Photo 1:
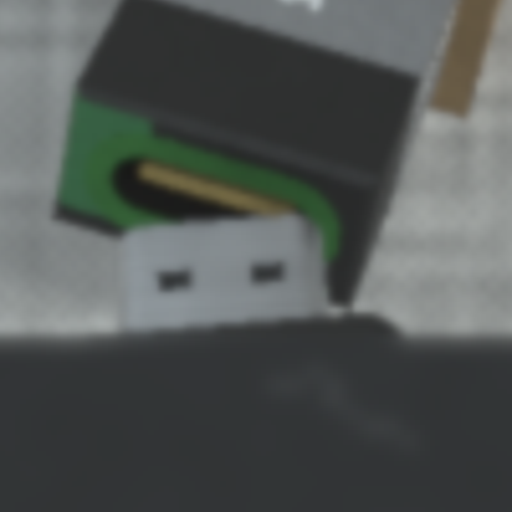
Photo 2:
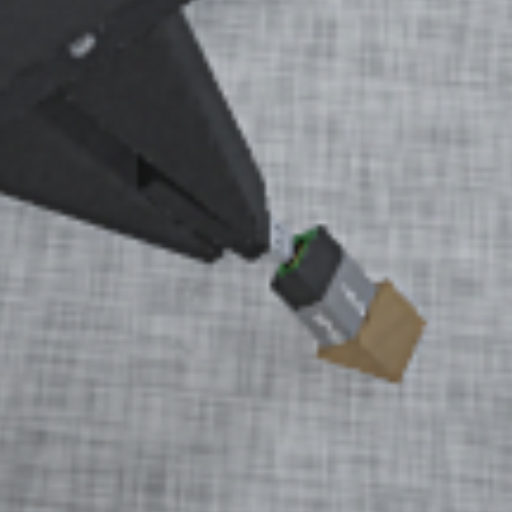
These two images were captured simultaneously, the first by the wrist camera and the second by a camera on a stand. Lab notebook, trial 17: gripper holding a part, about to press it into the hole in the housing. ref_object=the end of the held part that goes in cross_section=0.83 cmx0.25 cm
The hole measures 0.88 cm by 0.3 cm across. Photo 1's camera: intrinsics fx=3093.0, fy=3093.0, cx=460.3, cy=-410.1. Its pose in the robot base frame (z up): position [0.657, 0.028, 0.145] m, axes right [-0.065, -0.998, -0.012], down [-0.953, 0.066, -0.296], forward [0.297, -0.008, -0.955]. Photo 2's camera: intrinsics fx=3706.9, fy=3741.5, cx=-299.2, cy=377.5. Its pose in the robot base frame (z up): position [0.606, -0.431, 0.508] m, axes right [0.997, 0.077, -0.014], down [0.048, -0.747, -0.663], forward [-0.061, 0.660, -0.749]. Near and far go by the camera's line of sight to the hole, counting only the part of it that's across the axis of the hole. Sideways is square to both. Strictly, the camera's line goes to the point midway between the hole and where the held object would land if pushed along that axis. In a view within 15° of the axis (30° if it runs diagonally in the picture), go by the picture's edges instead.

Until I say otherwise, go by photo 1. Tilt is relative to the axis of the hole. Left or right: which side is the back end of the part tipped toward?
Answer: Right
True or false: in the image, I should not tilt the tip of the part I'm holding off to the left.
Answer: True
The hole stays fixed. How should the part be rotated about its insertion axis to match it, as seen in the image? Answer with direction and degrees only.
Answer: clockwise 11.1 degrees
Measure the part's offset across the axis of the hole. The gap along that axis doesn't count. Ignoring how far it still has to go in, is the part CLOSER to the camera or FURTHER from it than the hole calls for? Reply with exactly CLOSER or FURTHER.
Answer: CLOSER
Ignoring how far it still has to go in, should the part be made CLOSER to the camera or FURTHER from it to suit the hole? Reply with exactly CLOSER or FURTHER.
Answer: FURTHER
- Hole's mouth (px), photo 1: [211, 204]
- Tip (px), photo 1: [218, 239]
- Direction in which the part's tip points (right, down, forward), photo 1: [-0.11, -0.54, 0.83]
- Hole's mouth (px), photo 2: [294, 253]
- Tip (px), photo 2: [287, 245]
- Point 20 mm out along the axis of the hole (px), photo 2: [226, 176]
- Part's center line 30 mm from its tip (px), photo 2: [167, 173]
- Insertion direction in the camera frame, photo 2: [0.66, 0.68, 0.31]
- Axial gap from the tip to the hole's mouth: 2.7 mm
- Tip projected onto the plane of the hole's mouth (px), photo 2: [296, 256]
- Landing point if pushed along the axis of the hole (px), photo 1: [237, 197]
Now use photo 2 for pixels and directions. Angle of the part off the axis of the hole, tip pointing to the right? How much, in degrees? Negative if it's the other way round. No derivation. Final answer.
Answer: 14.2
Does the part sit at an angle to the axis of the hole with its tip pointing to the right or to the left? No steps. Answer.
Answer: Right
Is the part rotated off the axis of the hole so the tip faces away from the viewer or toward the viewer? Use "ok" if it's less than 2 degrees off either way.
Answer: Away
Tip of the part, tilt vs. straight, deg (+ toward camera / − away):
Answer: -13.6°
